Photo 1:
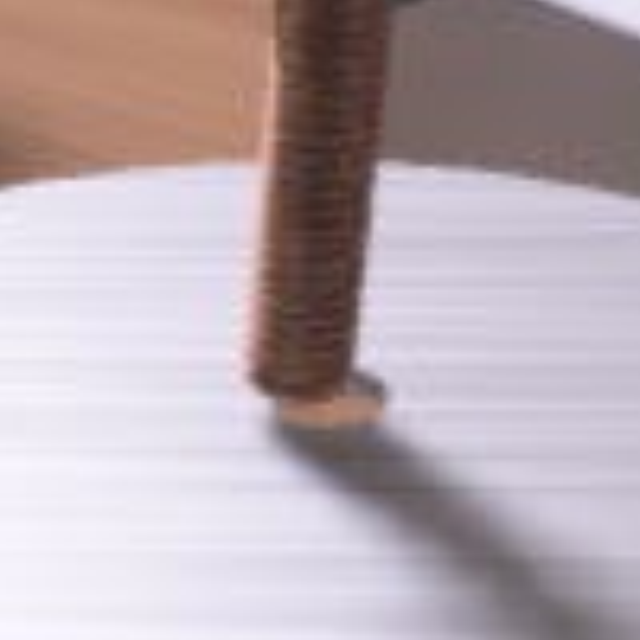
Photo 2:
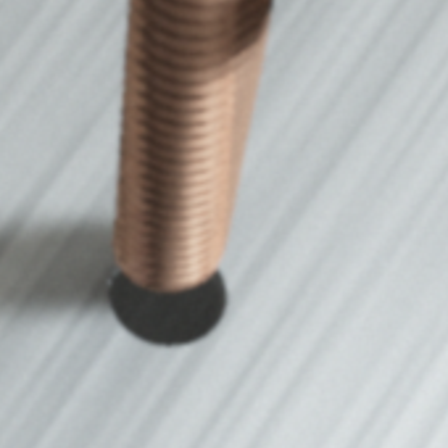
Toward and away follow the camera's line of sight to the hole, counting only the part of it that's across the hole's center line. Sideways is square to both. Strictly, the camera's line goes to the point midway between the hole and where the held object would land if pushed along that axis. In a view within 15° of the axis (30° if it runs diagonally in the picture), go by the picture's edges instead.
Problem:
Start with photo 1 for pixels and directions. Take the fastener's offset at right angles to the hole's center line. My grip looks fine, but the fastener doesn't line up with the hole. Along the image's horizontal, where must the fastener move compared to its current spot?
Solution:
To the right of it.

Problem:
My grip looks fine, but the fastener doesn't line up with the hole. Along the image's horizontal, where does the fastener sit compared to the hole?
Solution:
To the left of it.

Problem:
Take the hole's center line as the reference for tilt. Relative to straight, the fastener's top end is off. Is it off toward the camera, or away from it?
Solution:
toward

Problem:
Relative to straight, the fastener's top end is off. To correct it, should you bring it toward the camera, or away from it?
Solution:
away

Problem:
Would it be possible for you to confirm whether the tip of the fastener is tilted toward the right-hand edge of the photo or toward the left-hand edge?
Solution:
It is tilted toward the left-hand edge.

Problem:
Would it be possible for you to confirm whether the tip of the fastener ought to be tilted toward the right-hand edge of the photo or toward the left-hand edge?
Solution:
It ought to be tilted toward the right-hand edge.

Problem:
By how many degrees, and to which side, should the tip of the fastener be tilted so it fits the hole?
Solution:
6.6° to the right

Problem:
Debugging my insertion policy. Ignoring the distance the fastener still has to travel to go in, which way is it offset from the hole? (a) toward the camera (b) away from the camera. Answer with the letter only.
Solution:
a
